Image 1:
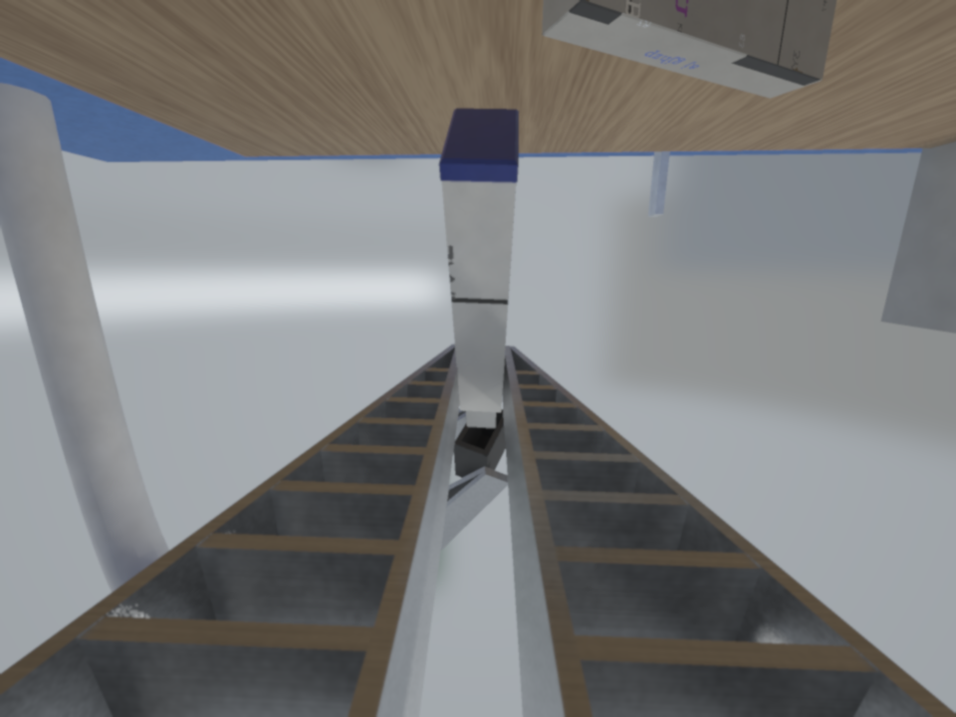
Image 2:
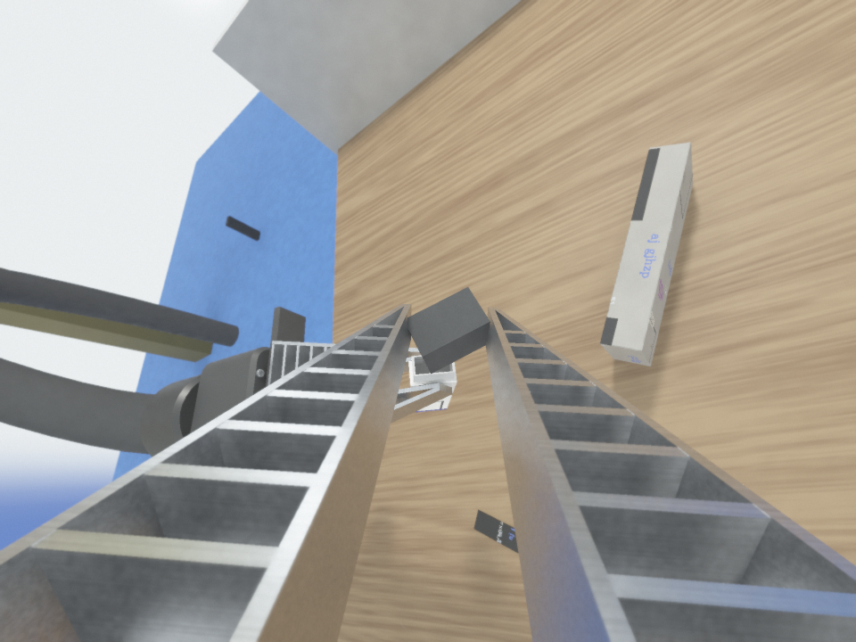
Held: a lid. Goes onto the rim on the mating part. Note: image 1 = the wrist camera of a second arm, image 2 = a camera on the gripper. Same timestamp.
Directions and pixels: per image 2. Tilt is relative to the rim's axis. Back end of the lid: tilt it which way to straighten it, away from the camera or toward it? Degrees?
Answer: Away from the camera, 2.4°

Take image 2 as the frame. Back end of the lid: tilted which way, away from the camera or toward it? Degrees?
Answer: Toward the camera, 2.4°

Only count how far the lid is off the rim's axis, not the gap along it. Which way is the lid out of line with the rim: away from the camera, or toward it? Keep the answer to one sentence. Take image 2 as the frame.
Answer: It is out of line away from the camera.

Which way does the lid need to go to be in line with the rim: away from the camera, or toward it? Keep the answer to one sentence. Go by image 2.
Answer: It needs to go toward the camera.

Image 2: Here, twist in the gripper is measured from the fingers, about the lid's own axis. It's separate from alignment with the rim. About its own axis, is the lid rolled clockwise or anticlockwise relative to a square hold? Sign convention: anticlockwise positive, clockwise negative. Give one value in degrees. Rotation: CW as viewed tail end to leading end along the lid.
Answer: +30.0

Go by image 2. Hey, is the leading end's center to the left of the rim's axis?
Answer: no

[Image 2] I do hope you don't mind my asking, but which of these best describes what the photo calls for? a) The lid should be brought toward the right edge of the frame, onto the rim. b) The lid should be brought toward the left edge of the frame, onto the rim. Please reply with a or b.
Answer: b

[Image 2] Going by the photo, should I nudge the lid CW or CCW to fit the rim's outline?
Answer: Nudge it 20.8° CW.

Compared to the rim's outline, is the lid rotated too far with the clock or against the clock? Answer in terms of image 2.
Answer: against

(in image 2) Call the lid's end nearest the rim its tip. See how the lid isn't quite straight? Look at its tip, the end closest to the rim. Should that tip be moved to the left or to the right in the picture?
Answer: Left

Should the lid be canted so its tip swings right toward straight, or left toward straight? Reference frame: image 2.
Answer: Left

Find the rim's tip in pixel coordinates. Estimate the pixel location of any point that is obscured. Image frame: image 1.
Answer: x=482, y=402

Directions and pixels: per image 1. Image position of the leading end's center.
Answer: x=483, y=426

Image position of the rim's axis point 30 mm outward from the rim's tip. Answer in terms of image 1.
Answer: x=482, y=443

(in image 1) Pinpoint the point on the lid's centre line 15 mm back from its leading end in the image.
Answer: x=482, y=448

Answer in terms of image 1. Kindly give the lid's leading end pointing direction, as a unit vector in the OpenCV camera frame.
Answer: [0.00, -0.74, -0.67]

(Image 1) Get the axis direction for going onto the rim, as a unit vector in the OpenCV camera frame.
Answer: [-0.01, -0.64, -0.77]

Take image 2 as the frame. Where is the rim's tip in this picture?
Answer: x=433, y=364

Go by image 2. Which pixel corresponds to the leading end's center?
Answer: x=450, y=343

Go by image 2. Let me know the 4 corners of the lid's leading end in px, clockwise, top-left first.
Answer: x=414, y=342, x=469, y=313, x=488, y=344, x=431, y=374

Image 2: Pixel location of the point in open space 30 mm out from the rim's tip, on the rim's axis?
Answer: x=435, y=341

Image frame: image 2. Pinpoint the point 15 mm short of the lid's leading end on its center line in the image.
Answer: x=447, y=329

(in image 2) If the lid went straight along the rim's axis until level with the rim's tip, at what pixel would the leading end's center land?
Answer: x=446, y=363

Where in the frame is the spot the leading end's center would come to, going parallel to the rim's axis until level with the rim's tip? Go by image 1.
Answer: x=483, y=388

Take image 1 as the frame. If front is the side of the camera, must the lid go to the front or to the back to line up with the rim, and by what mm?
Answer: To the front, 6 mm.

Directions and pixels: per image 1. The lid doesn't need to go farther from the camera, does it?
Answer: No, it doesn't.

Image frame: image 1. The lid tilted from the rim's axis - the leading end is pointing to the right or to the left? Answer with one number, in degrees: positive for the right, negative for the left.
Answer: +0.7

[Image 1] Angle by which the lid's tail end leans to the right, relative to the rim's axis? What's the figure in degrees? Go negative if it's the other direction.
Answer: -0.7
